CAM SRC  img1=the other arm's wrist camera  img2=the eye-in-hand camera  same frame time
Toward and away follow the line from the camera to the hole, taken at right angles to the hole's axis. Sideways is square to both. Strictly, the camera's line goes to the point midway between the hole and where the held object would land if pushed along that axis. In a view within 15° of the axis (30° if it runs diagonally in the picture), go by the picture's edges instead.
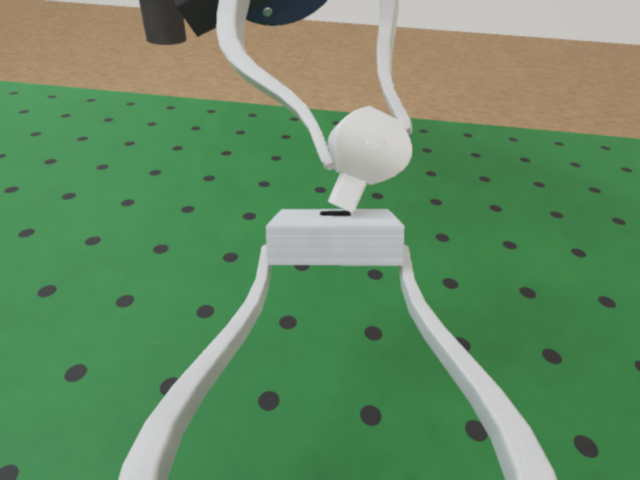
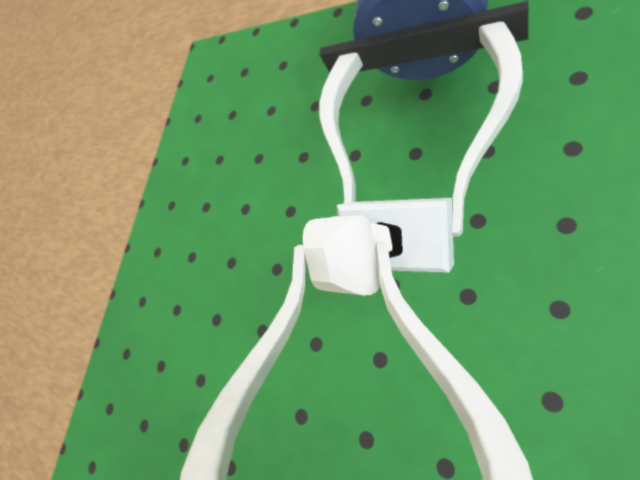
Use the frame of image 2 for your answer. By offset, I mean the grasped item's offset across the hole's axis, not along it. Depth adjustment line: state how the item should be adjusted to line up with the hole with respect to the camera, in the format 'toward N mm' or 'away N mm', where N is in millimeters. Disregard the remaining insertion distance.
toward 0.9 mm

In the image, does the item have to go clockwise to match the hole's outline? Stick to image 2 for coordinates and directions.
Yes.

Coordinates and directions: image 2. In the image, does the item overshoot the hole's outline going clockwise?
No.

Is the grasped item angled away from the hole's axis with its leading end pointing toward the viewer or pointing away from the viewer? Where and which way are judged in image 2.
toward

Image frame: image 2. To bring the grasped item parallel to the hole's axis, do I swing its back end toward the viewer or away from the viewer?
toward
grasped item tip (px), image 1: [340, 206]
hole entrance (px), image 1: [335, 213]
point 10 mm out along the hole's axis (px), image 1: [335, 186]
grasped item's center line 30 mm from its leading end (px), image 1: [373, 132]
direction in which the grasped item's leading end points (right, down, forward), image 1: [-0.40, 0.91, 0.08]
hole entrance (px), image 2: [388, 240]
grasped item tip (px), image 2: [382, 238]
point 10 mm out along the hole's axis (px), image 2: [381, 245]
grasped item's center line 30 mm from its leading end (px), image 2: [330, 259]
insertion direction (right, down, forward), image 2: [0.43, -0.16, 0.89]
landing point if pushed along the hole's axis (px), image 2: [384, 237]
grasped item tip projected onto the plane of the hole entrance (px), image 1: [340, 213]

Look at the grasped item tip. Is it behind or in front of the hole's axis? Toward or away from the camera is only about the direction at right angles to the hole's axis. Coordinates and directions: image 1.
in front
